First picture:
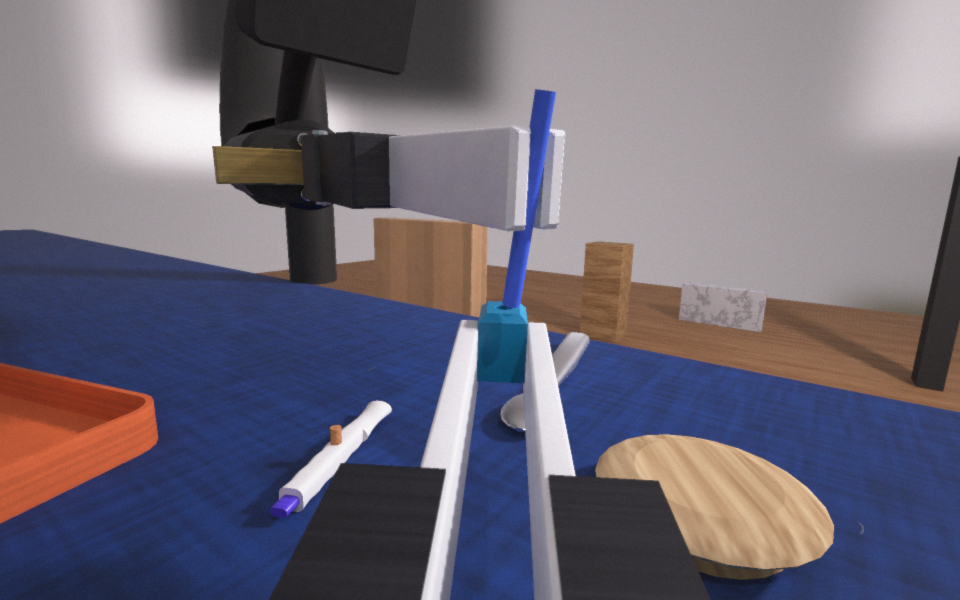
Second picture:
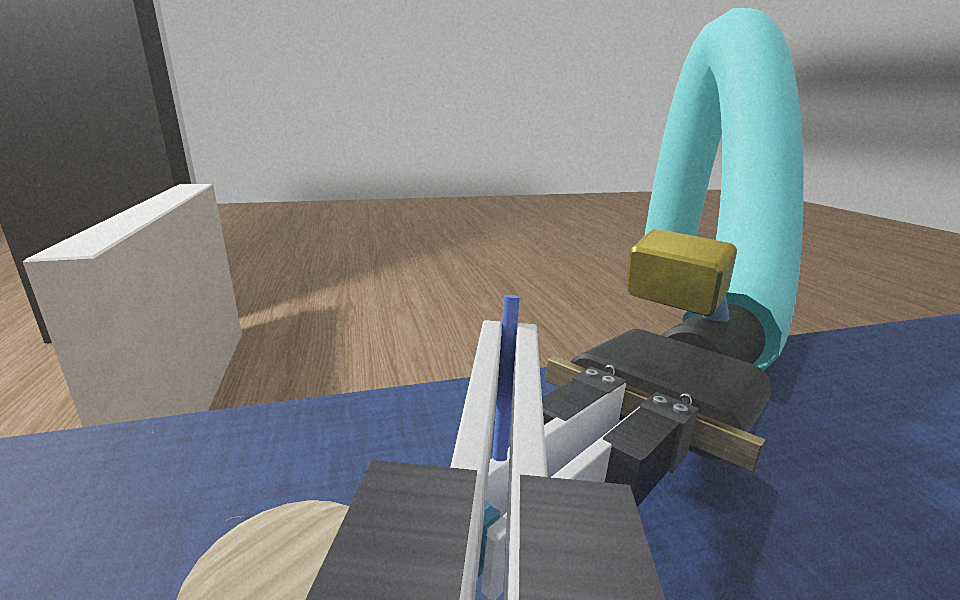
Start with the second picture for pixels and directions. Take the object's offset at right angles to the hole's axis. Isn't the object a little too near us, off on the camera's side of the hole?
No
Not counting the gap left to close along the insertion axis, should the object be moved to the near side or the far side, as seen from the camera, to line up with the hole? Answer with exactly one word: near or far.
near
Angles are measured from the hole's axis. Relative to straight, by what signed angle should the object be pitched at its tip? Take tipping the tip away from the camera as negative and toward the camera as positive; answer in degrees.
-10°
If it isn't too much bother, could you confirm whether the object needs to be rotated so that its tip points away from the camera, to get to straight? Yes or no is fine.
Yes
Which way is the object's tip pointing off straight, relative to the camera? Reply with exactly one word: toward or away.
toward
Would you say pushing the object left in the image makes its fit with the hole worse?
No
